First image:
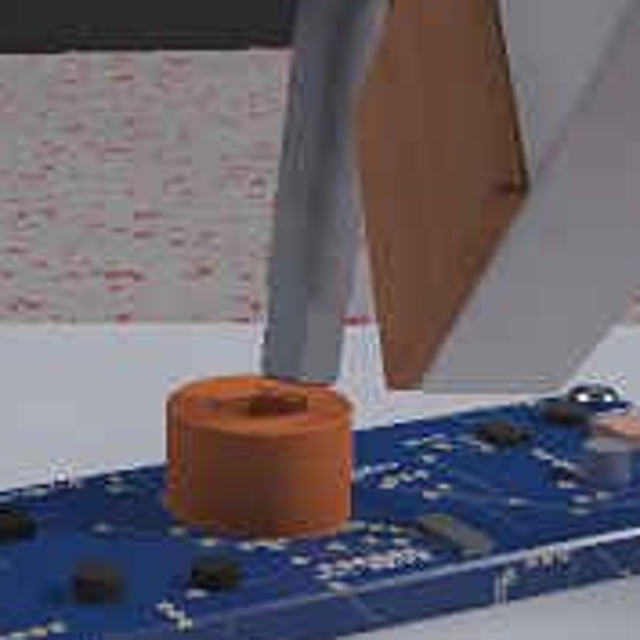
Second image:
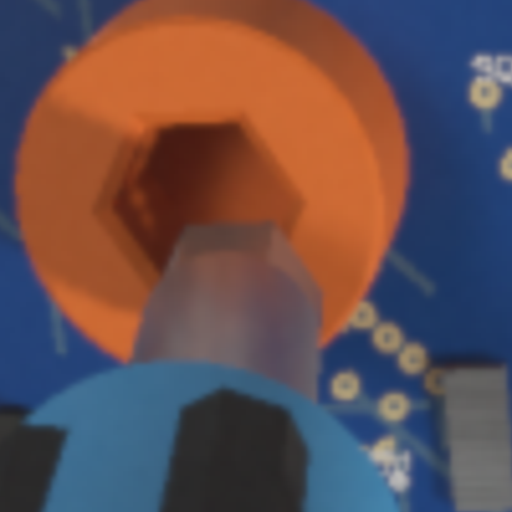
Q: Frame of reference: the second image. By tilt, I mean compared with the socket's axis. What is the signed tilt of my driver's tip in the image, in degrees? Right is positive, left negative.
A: -6°
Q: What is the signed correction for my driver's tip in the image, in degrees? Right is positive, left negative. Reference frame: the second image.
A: 6°
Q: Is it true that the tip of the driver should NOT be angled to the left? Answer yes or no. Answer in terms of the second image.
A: yes
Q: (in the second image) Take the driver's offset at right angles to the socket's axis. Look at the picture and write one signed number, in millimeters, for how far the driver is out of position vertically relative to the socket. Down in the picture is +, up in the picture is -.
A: +4.2 mm
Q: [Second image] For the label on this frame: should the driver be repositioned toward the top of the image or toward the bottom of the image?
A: Top
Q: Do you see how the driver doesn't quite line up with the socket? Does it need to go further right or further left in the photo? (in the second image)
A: It needs to go further left.
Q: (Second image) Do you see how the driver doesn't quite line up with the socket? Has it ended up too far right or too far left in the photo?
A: It's ended up too far right.
